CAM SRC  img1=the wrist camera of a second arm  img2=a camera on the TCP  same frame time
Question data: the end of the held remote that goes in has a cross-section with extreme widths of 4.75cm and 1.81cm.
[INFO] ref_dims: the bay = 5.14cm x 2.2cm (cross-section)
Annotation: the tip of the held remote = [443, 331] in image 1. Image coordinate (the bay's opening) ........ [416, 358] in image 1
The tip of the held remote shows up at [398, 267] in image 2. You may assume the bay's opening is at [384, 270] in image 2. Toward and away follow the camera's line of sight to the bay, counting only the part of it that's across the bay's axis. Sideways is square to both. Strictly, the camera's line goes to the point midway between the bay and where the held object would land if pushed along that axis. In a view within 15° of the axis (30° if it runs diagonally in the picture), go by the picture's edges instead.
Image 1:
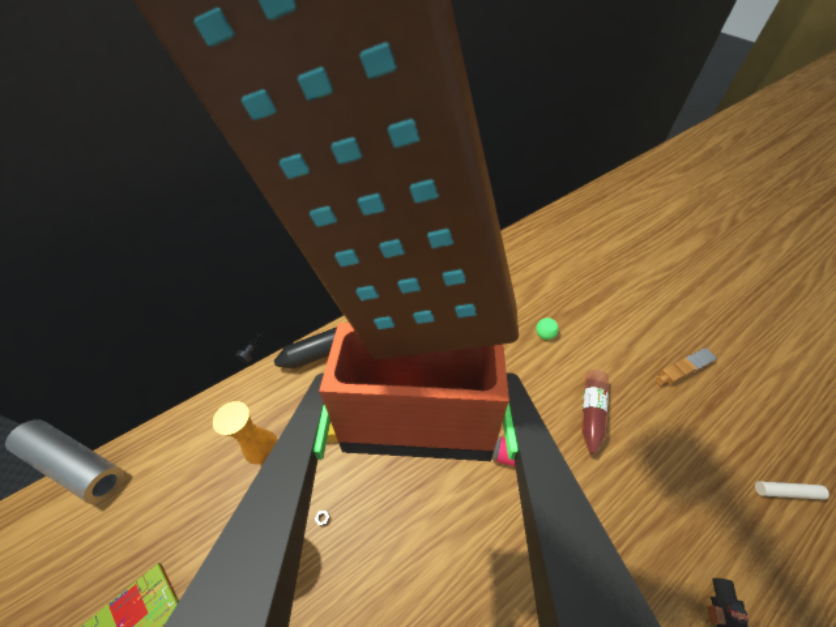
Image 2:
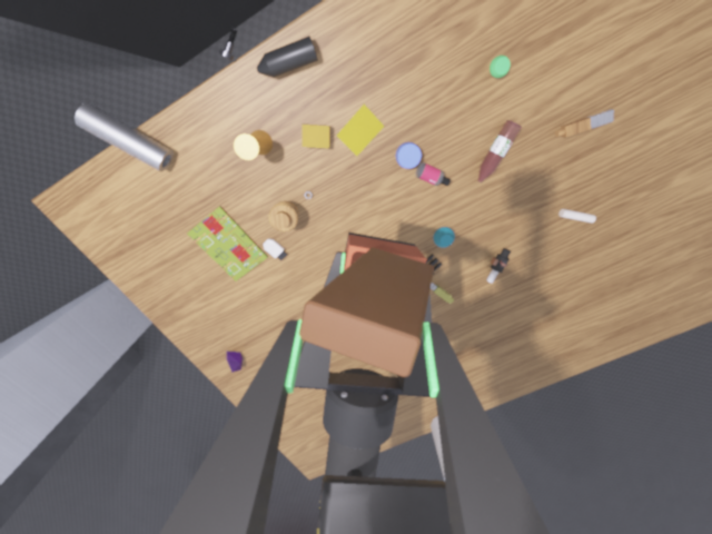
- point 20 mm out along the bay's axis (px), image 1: [415, 317]
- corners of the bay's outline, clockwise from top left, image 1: [345, 329], [493, 336], [497, 391], [331, 383]
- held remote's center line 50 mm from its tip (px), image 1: [384, 194]
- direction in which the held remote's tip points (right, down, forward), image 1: [0.31, 0.67, 0.68]
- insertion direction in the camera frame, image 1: [0.00, 0.68, 0.74]
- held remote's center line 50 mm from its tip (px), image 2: [386, 288]
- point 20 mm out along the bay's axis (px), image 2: [387, 280]
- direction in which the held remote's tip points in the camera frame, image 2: [0.25, -0.25, 0.93]
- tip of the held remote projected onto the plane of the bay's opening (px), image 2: [397, 264]
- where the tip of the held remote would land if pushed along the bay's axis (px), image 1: [442, 345]
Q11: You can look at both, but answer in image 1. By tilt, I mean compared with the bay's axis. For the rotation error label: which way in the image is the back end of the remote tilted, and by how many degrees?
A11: Left, 18°
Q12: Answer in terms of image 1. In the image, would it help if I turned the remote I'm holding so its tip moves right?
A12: No
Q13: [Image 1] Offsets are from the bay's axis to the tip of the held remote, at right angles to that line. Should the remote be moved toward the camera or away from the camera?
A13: toward the camera
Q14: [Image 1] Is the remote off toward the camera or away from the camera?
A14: away from the camera
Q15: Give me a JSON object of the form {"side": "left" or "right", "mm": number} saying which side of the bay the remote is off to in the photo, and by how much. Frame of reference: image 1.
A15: {"side": "right", "mm": 8.6}
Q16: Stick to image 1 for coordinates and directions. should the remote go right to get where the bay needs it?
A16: no
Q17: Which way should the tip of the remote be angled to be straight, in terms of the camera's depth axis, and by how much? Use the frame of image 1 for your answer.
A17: Away from the camera, 2°
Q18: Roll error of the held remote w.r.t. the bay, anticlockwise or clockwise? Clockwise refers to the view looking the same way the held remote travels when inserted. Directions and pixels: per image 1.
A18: clockwise
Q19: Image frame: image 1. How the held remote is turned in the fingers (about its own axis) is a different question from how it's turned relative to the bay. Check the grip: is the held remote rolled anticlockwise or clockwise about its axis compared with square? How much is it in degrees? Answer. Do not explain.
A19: clockwise, 13°
